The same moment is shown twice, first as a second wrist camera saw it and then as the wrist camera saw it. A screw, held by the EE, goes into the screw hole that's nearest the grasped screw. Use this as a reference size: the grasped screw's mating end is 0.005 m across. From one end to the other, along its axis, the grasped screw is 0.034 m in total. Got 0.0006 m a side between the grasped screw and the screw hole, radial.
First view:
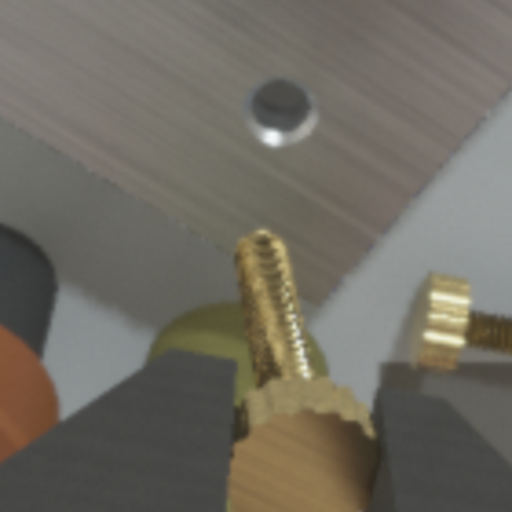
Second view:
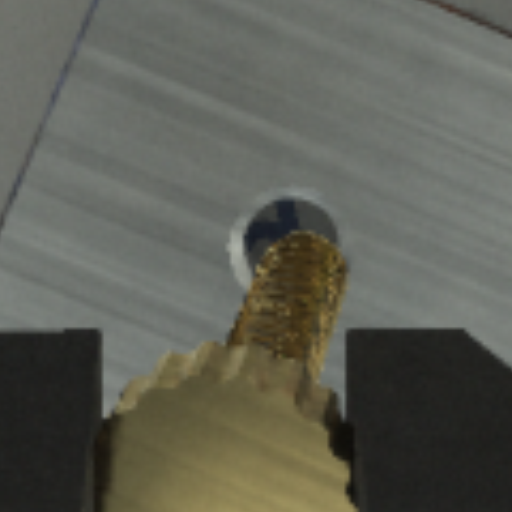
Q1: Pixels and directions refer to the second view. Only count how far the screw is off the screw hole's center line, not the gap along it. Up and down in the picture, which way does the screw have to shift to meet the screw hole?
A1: Down
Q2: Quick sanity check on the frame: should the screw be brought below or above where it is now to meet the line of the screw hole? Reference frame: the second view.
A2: Below
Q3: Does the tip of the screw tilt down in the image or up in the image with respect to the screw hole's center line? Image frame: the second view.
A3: up
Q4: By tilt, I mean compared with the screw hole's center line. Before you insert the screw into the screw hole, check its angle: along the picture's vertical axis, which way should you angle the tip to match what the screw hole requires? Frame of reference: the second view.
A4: Down
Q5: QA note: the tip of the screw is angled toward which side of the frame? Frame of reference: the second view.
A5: Right
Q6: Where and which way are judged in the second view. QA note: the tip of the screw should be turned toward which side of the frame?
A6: Left
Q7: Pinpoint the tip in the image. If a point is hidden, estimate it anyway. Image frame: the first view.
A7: [260, 253]
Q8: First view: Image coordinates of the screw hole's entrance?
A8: [280, 111]
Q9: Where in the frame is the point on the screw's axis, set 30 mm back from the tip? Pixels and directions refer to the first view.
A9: [298, 445]
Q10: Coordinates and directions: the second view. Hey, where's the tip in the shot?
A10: [304, 273]
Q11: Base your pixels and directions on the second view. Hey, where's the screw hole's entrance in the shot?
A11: [291, 248]
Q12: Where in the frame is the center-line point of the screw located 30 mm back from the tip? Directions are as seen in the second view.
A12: [229, 473]
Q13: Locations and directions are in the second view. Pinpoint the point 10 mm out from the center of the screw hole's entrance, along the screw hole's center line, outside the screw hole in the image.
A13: [295, 280]
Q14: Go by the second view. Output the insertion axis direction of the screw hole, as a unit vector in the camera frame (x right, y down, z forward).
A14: [0.00, -0.11, 0.99]
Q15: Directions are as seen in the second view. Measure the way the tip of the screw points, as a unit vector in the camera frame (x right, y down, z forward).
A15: [0.14, -0.21, 0.97]
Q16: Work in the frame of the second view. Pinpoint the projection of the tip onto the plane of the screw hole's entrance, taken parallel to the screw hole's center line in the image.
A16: [293, 202]
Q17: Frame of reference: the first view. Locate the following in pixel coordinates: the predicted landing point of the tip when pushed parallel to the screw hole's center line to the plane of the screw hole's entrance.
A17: [273, 135]
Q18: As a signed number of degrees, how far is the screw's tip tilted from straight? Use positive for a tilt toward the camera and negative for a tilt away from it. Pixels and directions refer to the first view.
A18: -5°
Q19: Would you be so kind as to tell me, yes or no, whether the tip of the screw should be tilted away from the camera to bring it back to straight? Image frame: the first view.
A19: No
